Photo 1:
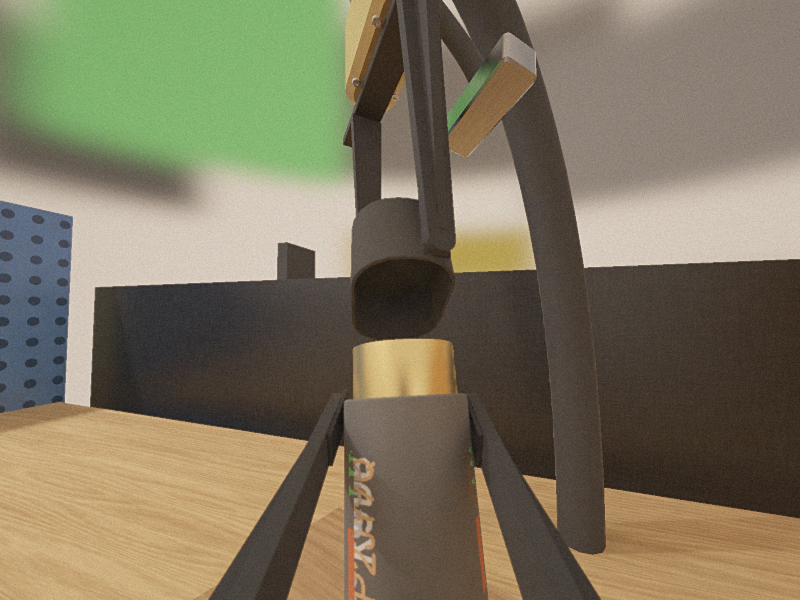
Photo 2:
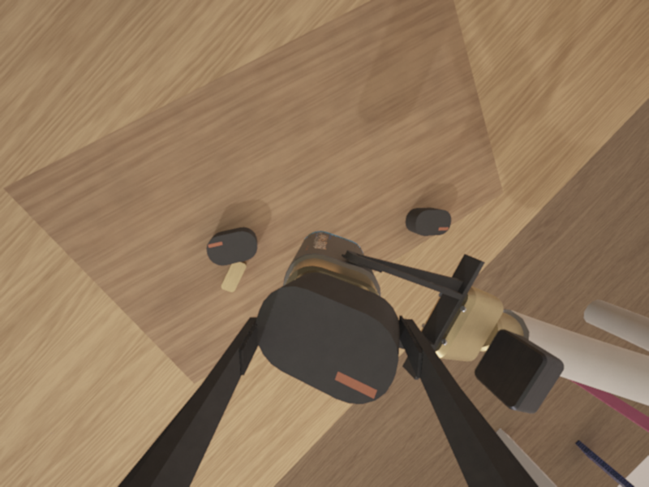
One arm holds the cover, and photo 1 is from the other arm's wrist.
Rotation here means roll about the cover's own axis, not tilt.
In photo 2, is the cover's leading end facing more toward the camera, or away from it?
away

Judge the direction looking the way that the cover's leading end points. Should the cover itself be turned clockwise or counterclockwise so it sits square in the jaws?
counterclockwise

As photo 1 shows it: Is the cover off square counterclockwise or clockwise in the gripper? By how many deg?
counterclockwise, 17 degrees

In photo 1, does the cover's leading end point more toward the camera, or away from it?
toward
